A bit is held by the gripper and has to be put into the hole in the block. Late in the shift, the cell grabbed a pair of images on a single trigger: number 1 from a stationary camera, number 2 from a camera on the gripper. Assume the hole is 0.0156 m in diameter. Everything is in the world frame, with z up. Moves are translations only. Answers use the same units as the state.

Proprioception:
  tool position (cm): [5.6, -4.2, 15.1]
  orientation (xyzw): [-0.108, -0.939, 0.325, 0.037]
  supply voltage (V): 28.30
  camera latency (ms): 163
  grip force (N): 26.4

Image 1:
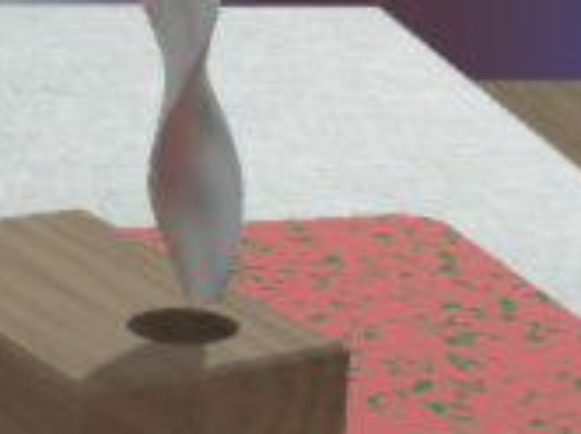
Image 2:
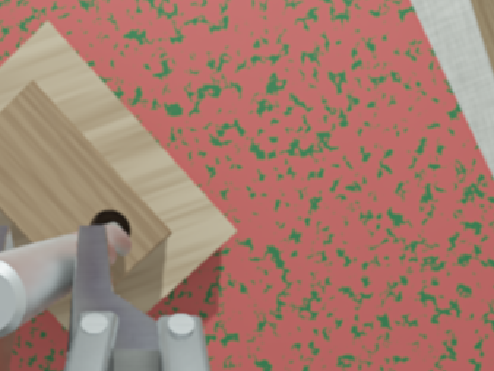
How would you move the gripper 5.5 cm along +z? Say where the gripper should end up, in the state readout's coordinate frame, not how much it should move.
[5.6, -4.2, 20.6]
